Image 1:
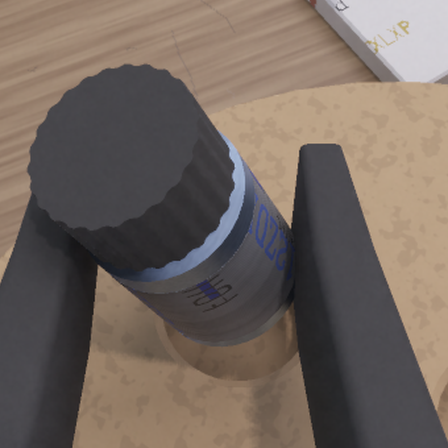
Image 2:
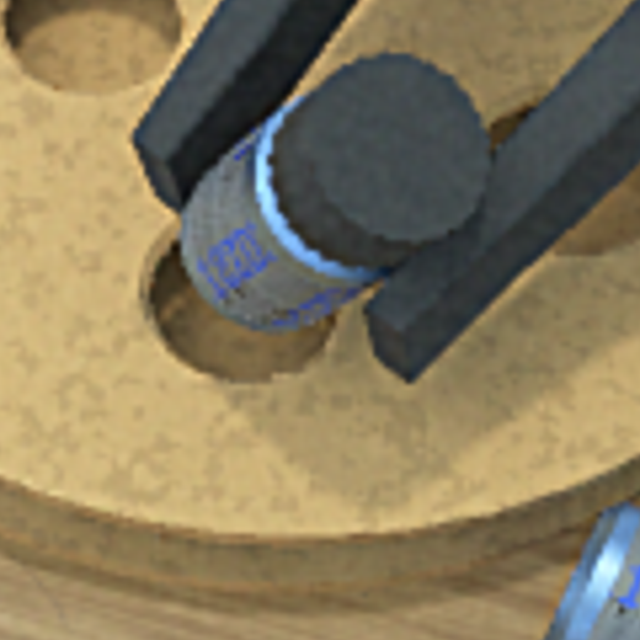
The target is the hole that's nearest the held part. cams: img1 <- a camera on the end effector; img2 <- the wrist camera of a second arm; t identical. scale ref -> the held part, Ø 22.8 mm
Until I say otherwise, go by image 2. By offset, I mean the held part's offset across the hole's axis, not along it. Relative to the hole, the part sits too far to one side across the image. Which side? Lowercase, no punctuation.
right
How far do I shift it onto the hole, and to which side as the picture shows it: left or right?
1.0 mm to the left
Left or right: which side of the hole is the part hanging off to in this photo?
right
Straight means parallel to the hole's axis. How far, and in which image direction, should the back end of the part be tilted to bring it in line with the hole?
18° to the left
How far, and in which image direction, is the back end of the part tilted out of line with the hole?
18° to the right
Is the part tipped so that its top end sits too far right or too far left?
right
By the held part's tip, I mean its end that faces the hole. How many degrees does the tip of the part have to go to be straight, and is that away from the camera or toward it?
12°, toward the camera
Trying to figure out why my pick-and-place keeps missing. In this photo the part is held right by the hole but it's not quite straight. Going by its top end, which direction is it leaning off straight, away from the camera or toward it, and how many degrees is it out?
Toward the camera, 12°
